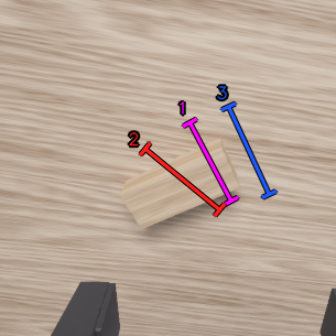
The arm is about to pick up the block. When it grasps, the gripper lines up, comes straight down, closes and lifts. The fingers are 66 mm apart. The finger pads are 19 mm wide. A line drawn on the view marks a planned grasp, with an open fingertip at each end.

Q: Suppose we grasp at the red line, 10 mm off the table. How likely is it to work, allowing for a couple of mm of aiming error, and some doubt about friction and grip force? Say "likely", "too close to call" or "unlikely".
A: likely
